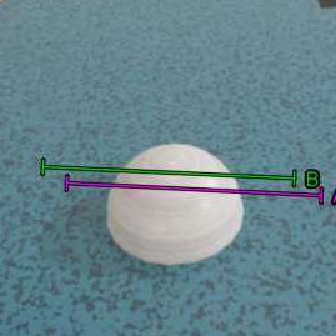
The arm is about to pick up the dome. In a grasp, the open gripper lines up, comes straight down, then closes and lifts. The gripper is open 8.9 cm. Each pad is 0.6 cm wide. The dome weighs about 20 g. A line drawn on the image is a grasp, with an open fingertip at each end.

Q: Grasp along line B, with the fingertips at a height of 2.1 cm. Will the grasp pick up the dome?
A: No
